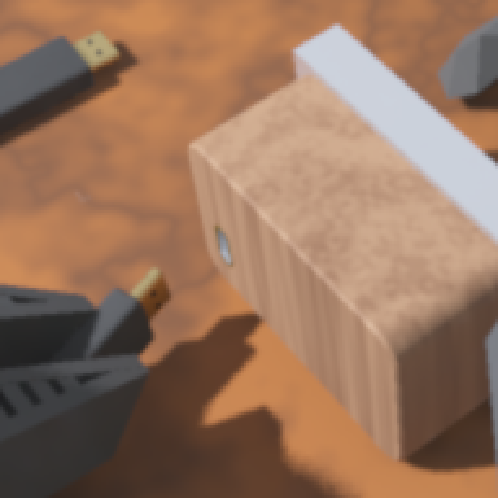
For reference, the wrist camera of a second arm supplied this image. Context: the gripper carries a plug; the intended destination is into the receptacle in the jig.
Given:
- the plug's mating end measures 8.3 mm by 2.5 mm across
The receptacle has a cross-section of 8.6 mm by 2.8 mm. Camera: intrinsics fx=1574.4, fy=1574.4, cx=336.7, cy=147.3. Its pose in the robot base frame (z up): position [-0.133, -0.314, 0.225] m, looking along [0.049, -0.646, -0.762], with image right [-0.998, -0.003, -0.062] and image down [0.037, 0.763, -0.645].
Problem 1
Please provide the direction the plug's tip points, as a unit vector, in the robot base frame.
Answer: [-0.58, -0.81, 0.04]
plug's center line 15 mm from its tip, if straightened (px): x=86, y=331
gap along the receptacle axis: 12.0 mm

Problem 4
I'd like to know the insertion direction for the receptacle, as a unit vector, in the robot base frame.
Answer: [-0.79, -0.61, 0.00]

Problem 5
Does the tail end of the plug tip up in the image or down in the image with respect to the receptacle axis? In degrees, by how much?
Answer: down, 15.1 degrees

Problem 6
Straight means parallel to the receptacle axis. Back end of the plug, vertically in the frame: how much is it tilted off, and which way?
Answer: 15.1°, down
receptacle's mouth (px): x=224, y=246

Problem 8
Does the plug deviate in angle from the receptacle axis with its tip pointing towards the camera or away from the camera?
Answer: away

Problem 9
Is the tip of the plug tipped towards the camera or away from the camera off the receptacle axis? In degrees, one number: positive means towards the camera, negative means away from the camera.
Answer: -7.8
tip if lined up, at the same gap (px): x=164, y=283
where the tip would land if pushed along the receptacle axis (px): x=221, y=245
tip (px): x=162, y=282

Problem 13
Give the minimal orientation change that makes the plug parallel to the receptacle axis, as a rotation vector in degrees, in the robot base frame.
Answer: [1, -2, -17]
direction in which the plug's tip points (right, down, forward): [0.58, -0.67, 0.47]
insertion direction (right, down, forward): [0.79, -0.50, 0.36]
